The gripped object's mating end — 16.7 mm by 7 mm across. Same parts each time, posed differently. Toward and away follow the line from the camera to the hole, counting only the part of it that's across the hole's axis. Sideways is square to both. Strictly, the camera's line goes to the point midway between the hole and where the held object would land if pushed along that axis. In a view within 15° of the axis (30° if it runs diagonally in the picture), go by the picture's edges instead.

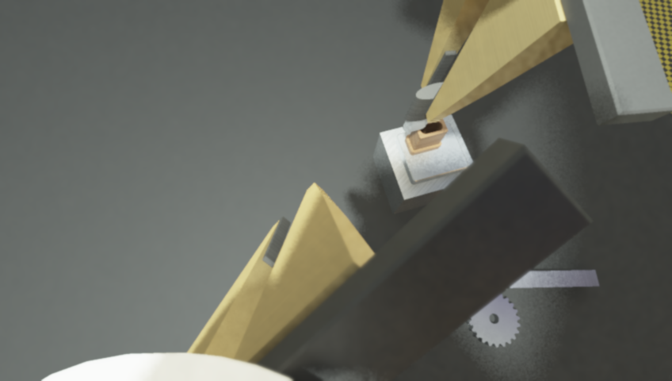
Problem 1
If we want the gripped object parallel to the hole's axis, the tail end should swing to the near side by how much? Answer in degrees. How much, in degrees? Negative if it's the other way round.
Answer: -5
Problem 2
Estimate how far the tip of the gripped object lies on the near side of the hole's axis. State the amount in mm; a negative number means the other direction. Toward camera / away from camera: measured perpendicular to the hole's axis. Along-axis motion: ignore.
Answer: +12
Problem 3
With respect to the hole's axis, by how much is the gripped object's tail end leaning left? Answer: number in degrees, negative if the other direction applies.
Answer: -3
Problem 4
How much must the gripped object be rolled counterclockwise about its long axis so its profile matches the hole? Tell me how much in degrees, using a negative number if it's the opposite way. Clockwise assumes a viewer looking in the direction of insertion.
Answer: 0
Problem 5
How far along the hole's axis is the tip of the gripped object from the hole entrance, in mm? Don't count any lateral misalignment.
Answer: 9 mm

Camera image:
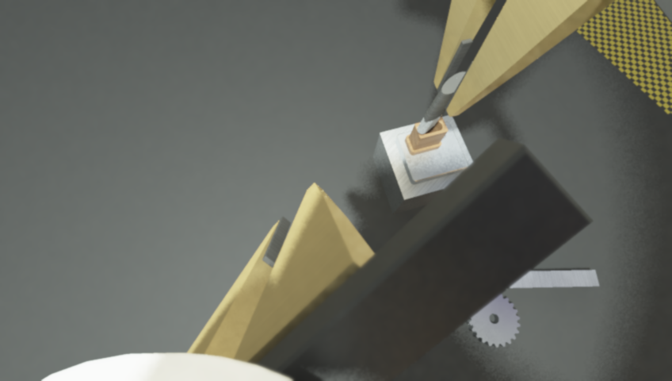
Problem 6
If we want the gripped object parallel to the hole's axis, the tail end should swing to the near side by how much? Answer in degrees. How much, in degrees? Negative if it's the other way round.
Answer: +3
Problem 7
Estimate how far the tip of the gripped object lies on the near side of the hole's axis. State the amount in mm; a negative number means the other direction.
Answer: +5
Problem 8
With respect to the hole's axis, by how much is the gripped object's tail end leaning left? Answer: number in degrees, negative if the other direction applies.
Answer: -3
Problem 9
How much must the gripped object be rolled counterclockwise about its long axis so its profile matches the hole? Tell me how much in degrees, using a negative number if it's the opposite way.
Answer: -25
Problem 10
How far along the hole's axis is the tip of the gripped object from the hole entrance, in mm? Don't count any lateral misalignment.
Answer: 6 mm

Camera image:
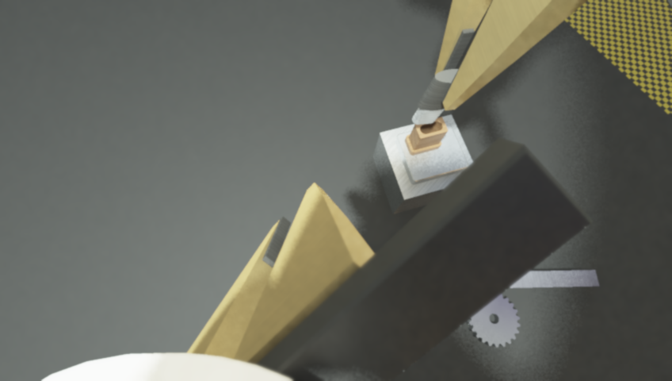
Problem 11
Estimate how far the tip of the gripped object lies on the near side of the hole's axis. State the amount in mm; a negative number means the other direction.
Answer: +8
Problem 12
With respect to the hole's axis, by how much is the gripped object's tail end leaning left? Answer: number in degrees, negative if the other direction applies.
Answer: -5
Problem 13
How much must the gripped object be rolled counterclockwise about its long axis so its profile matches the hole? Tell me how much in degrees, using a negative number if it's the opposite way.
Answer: +8
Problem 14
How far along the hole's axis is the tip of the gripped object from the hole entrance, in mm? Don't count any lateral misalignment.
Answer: 16 mm
